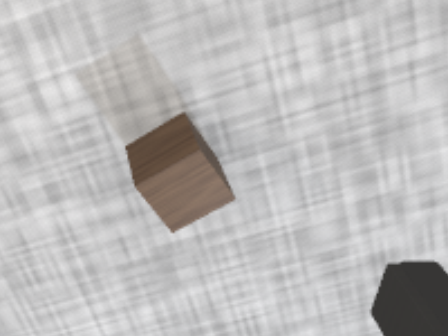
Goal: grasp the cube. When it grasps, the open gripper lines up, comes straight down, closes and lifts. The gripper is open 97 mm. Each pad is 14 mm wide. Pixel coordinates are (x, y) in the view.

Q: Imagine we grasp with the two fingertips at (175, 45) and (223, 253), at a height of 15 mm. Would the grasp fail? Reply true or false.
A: false
